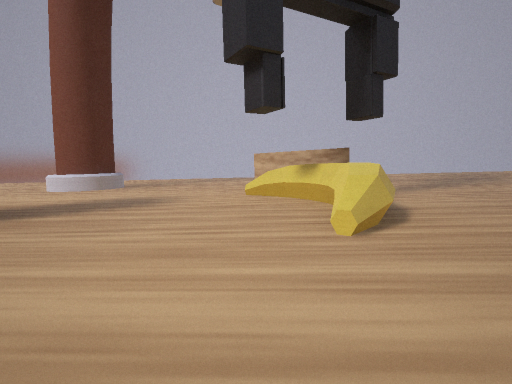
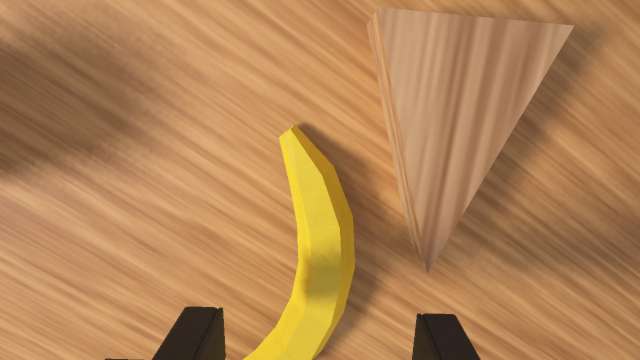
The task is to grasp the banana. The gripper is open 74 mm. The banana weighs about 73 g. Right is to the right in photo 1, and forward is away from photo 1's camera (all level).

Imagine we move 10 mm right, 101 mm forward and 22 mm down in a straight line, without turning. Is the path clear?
Yes.
